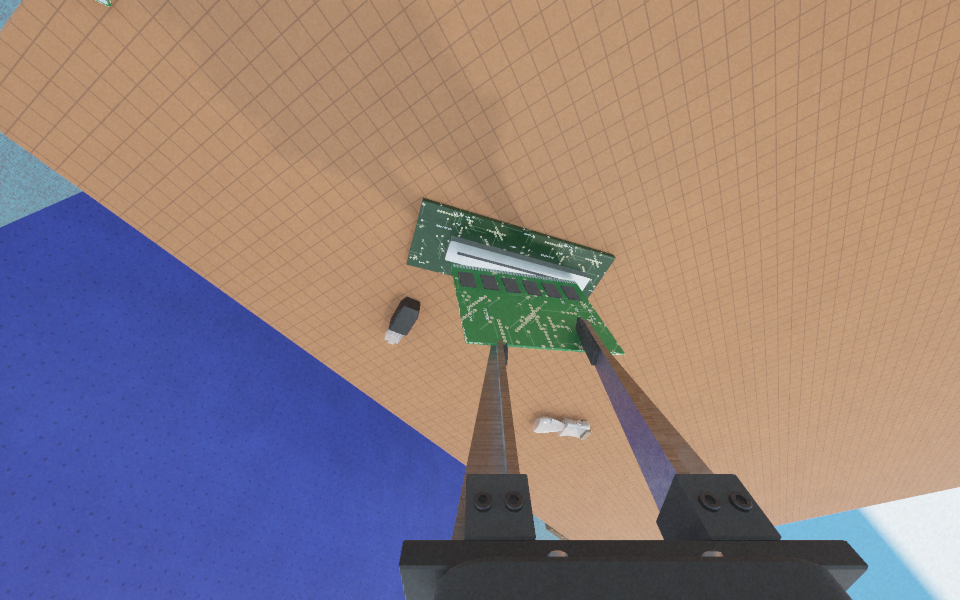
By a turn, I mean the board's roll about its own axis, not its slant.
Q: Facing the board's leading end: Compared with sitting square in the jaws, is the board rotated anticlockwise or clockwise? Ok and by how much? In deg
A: anticlockwise, 15°
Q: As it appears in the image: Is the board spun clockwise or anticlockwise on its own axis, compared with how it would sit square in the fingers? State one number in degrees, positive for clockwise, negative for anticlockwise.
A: 15
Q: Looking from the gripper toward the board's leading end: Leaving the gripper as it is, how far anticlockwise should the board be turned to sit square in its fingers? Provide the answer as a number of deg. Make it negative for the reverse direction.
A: 15
